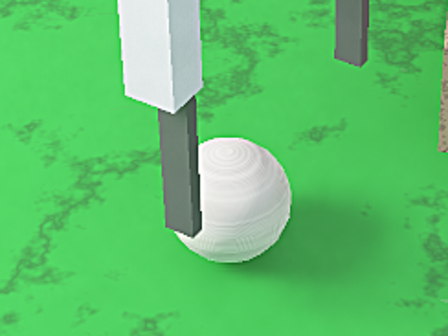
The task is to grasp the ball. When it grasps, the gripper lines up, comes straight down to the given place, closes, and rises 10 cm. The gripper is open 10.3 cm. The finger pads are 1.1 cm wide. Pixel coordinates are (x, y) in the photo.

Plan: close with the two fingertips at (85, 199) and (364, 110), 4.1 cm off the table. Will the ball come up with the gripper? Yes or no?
No
